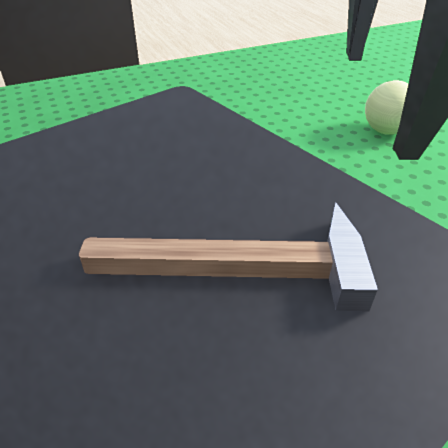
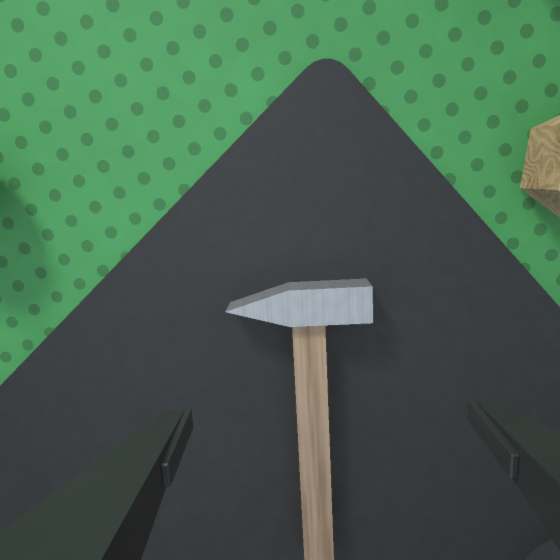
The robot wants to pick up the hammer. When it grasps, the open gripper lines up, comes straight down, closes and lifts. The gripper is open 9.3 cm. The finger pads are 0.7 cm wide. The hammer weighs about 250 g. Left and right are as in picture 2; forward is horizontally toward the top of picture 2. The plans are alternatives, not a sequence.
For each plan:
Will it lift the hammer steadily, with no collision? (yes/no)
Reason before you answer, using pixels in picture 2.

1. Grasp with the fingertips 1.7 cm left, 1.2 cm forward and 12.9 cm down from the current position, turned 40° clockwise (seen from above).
Open fingertips: [221, 244] and [344, 334]
Their height above the table: -0.4 cm
Way in: a finger hits the table at [350, 334].
Answer: no

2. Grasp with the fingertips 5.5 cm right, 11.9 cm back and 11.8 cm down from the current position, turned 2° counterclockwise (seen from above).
Open fingertips: [323, 499] and [470, 490]
Their height above the table: 0.6 cm
Way in: a finger hits the hammer at [321, 505].
Answer: no

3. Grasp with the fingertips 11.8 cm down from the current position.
Open fingertips: [233, 317] and [392, 311]
Their height above the table: 0.6 cm
Way in: clear.
The fingers overlap it by 1.5 cm from their tips.
Width at the pads: 4.5 cm
Once gripped, the pads press on it about 10° from head-on.
Weight: about 250 g
Center of mass: [312, 321], 0.2 cm horizontally from the middle of where it's gripped
The pads can hold that.
Answer: yes

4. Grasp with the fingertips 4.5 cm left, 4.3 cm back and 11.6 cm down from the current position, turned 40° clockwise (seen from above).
Open fingertips: [172, 339] and [297, 426]
Their height above the table: 0.8 cm
Way in: a finger hits the hammer at [297, 437].
Answer: no

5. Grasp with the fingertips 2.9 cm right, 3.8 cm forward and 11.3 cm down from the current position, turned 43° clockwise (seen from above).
Open fingertips: [302, 196] and [426, 303]
Their height above the table: 1.1 cm
Way in: clear.
Between the pads: nothing. They close 0.8 cm to the side of it.
Answer: no
